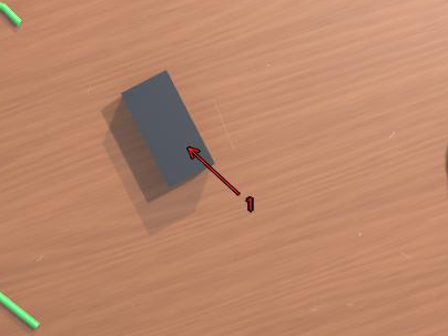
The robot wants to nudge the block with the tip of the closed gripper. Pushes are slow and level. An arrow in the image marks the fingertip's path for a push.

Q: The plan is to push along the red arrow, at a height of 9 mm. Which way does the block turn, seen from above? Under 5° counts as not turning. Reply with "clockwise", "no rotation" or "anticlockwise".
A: no rotation
